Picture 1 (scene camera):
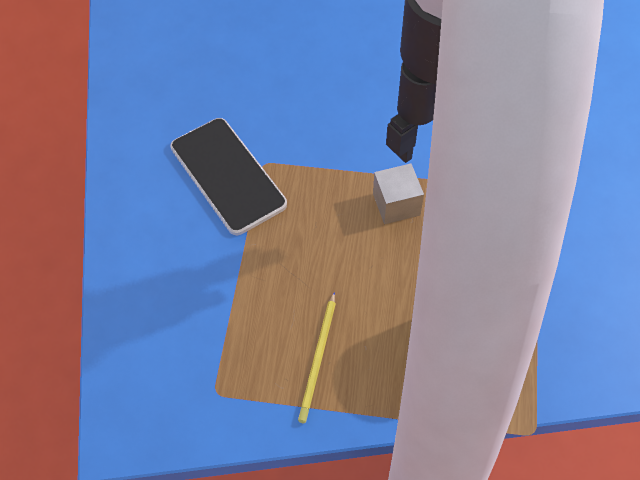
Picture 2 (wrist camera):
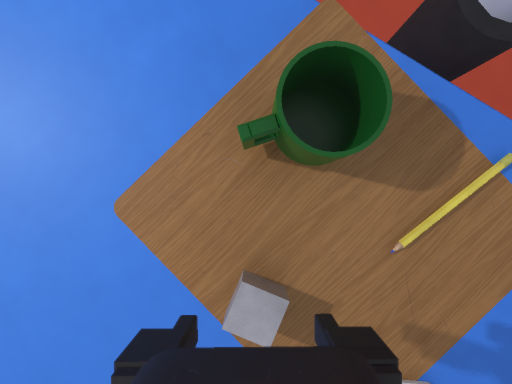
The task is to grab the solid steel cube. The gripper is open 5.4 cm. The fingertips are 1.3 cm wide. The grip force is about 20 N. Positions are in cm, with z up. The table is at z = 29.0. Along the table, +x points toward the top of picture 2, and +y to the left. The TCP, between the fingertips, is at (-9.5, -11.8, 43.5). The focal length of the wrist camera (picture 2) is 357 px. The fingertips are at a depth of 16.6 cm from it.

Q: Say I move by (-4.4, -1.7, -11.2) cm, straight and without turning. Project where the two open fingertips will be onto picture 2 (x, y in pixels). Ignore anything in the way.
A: (242, 329) and (311, 328)

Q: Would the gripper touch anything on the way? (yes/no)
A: yes
